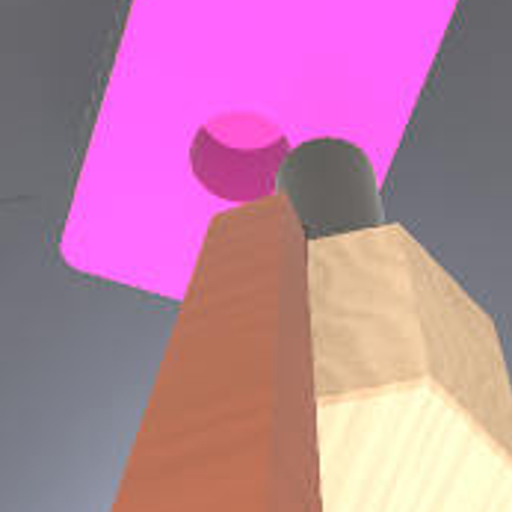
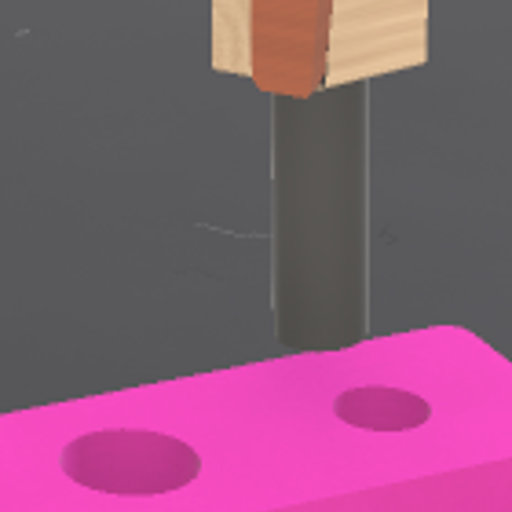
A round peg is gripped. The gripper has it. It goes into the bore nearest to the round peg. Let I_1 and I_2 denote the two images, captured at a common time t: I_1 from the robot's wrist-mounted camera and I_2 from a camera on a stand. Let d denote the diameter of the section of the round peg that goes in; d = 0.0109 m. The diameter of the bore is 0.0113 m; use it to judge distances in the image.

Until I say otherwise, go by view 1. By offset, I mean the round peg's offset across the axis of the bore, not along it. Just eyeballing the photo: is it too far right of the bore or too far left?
It's too far right.

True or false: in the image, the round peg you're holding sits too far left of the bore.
False

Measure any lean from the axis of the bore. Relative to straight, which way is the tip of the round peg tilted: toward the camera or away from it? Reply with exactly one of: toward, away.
away

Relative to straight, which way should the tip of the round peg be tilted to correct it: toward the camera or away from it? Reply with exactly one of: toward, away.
toward

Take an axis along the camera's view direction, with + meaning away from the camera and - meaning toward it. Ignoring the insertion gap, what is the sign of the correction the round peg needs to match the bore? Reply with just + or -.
+

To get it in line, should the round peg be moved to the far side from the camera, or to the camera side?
To the far side from the camera, 0.9 mm.

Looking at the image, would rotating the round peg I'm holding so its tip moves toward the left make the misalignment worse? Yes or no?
Yes

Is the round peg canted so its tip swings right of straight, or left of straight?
Left

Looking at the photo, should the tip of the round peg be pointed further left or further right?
It should be pointed further right.
